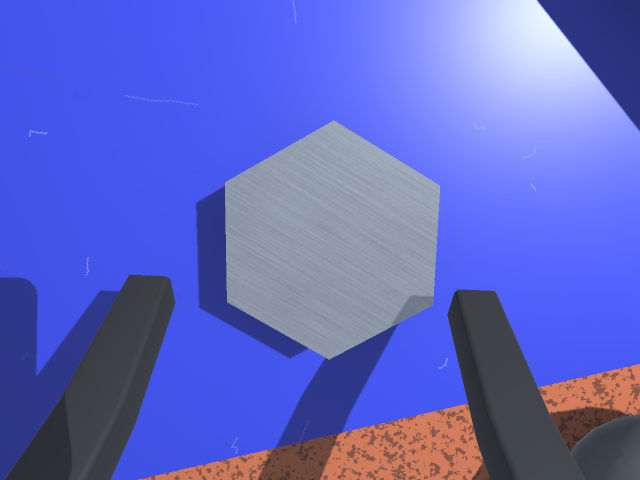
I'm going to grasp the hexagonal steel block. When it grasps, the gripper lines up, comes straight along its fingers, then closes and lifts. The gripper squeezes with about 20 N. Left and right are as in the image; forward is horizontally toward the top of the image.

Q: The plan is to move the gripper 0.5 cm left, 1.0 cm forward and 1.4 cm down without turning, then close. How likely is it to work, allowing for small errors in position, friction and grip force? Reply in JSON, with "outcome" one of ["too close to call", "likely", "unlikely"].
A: {"outcome": "unlikely"}

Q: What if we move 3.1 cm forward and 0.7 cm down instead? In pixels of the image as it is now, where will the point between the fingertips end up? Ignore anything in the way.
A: (312, 156)

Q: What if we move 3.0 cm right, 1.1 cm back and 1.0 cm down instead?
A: (434, 328)
